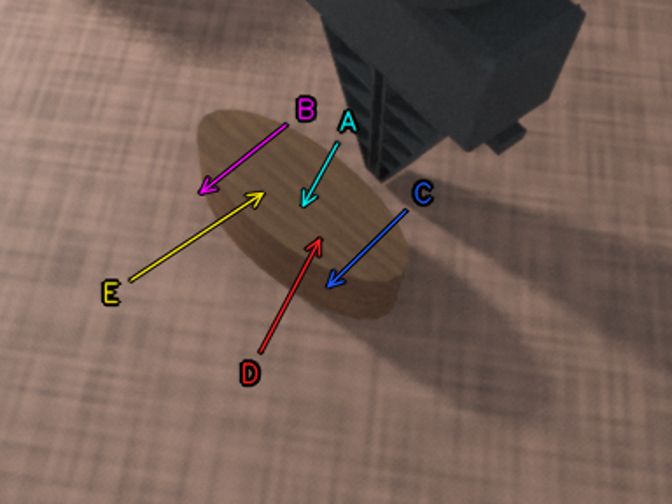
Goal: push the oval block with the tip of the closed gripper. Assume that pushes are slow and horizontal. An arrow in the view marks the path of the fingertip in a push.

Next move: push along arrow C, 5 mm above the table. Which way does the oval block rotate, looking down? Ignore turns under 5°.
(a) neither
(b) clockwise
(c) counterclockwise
b
